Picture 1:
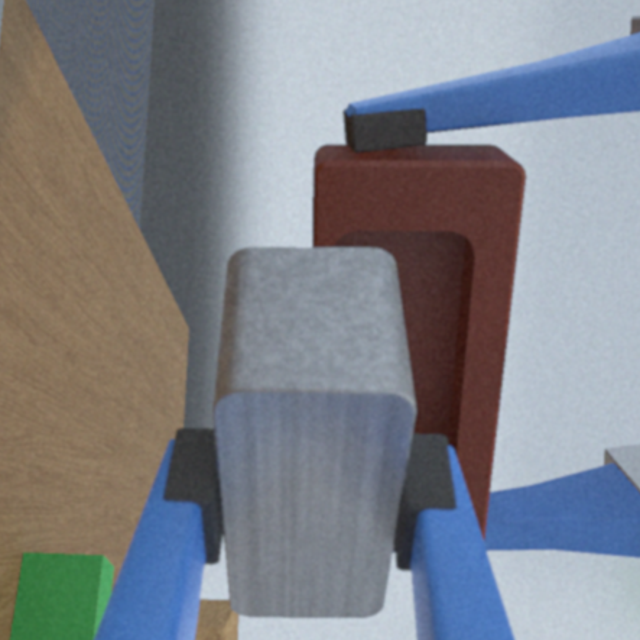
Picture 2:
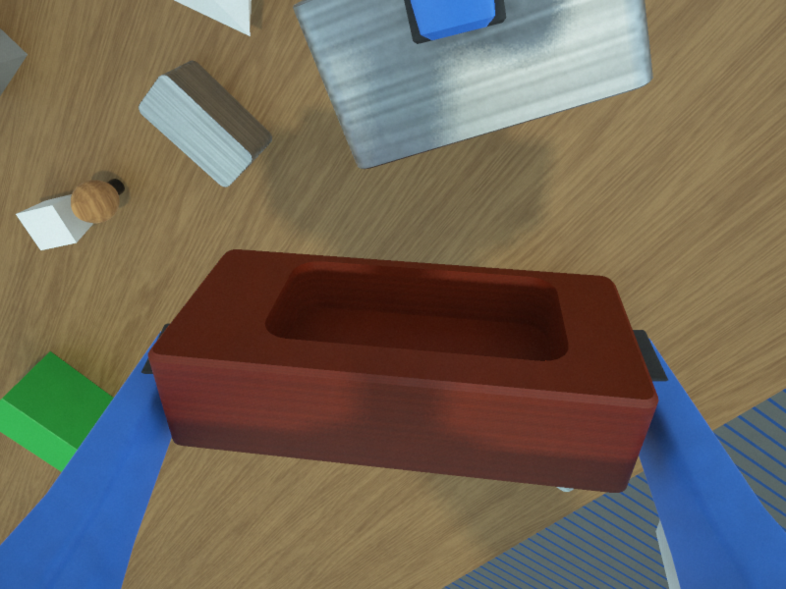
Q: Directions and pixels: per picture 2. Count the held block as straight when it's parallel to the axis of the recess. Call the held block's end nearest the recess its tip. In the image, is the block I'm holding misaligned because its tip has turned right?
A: Yes

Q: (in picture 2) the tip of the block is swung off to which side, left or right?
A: right

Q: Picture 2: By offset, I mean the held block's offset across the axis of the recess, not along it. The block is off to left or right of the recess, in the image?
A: Right

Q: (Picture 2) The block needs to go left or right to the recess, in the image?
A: Left

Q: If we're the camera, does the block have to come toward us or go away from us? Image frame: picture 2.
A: toward us

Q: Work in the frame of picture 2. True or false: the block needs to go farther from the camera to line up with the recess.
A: False
